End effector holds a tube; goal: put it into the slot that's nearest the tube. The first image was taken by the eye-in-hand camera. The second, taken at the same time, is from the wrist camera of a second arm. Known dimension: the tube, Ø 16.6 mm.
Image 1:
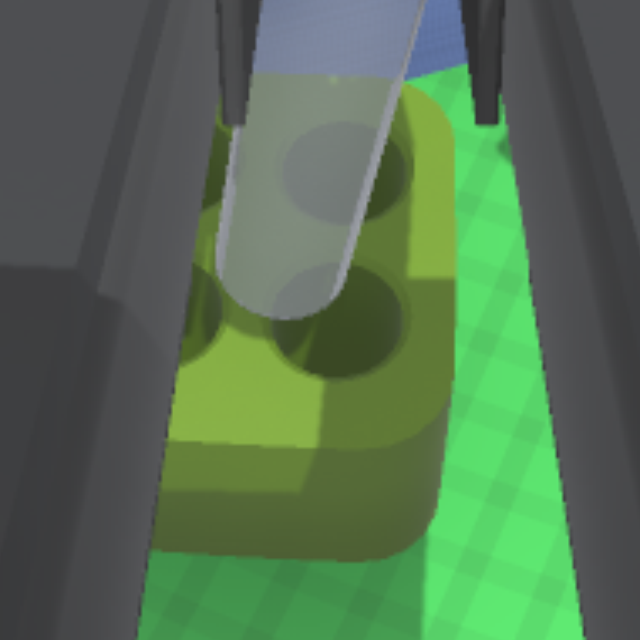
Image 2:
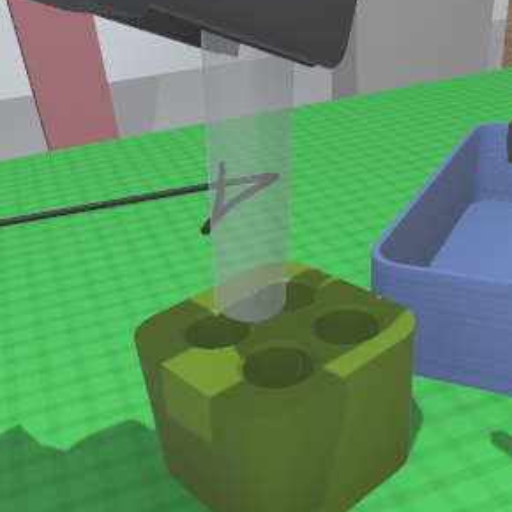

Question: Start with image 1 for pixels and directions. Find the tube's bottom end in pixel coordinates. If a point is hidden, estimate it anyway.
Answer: (280,265)
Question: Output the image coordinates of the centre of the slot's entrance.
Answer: (336,315)
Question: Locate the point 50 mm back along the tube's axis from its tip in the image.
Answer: (334,18)
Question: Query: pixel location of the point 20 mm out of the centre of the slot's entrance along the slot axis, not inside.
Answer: (334,239)
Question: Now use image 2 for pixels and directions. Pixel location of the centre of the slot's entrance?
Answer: (277,363)
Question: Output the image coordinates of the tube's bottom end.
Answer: (250,302)
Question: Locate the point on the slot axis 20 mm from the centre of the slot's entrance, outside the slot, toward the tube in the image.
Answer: (270,291)
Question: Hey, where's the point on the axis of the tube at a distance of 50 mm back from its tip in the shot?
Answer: (248,86)
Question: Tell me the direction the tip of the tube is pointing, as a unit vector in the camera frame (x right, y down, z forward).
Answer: [-0.03, 0.74, 0.67]
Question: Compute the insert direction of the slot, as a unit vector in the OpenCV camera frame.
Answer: [0.08, 0.81, 0.58]
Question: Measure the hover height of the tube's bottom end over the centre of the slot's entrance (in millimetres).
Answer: 15 mm
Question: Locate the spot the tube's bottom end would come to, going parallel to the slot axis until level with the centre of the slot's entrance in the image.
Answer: (256,354)
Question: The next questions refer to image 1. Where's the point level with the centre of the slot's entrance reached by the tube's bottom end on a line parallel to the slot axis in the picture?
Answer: (285,320)
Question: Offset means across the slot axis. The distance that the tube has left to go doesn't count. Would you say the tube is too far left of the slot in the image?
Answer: Yes
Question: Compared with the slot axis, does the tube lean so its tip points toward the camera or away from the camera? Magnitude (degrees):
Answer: Away, 0.8°
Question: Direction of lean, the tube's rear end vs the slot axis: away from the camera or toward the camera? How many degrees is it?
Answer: Toward, 0.8°
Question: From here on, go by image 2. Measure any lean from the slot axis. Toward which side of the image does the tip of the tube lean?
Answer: Left
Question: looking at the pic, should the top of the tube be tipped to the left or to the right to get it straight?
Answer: left
